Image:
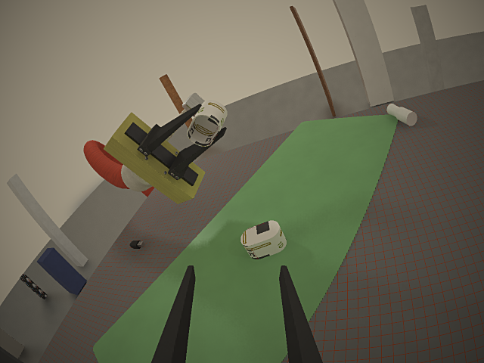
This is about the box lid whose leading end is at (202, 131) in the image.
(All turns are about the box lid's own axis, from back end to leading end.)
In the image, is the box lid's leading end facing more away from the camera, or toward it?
toward
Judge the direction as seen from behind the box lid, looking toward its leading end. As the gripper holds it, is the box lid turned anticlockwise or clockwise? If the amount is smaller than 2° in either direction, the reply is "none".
clockwise
